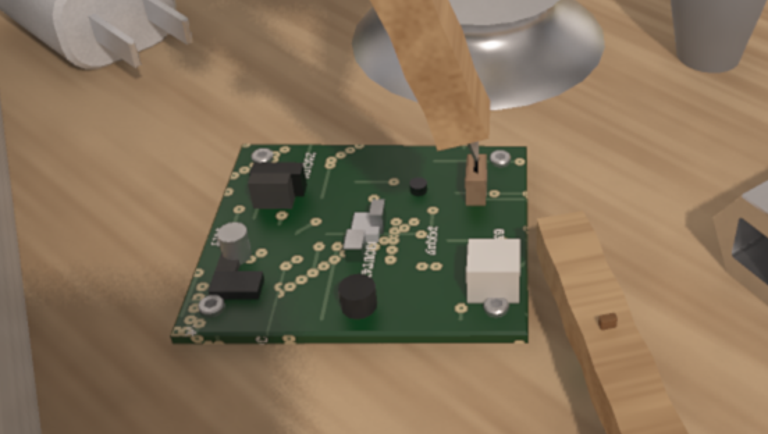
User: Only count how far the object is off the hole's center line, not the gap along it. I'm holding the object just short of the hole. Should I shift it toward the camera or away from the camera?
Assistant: I should shift it away from the camera.

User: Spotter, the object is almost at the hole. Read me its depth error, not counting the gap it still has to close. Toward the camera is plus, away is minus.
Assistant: +27.0 mm

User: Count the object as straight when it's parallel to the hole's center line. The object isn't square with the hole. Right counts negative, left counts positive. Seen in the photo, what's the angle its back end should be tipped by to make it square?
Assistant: -17°

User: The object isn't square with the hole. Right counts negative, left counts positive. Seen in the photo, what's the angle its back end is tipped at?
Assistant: 17°
